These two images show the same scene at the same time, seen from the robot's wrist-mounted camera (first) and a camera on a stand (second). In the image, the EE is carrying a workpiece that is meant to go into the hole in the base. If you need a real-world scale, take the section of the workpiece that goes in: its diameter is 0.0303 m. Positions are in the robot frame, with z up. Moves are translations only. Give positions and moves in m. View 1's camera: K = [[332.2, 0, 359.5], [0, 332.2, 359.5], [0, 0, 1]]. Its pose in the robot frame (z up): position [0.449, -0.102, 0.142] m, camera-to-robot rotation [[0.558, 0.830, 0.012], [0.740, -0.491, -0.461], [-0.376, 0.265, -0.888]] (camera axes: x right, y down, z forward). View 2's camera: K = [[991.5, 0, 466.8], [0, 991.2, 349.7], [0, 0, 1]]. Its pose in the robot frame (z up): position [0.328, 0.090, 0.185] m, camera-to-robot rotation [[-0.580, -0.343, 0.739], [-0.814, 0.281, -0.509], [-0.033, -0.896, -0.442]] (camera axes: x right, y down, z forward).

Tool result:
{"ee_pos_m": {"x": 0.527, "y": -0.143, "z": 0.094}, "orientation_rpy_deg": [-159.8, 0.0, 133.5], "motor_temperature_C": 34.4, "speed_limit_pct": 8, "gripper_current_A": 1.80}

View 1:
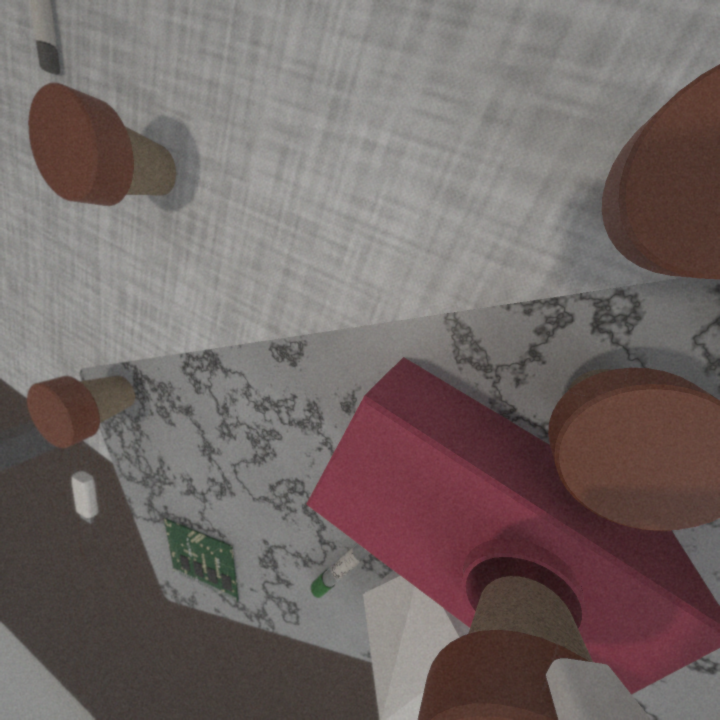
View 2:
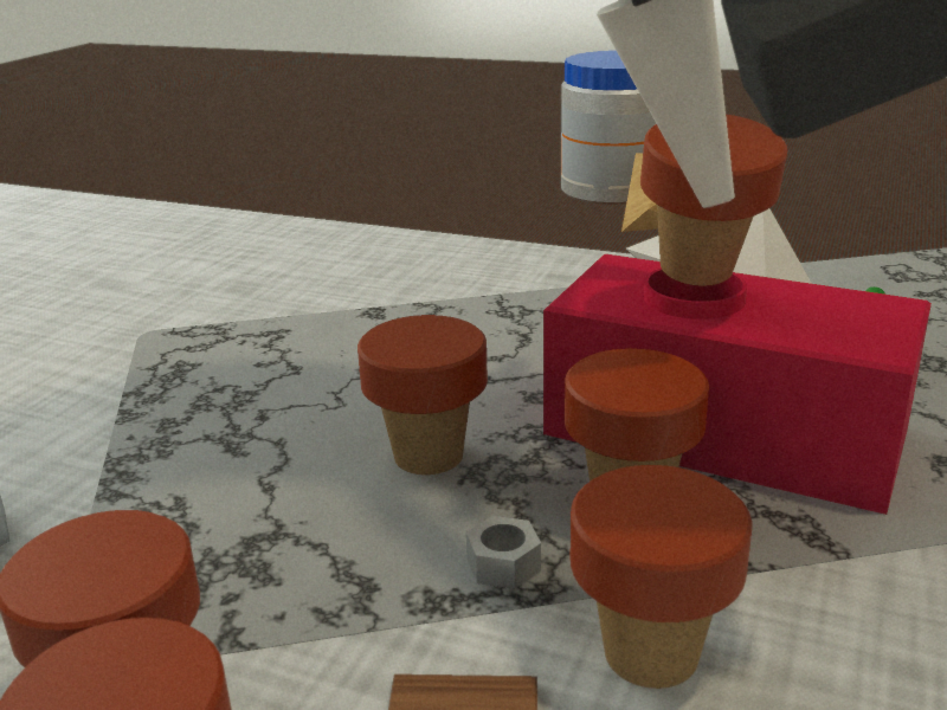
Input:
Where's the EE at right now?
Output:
{"x": 0.527, "y": -0.143, "z": 0.094}
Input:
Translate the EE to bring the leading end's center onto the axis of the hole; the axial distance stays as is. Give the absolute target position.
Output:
{"x": 0.529, "y": -0.145, "z": 0.094}
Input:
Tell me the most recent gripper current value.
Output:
1.80 A
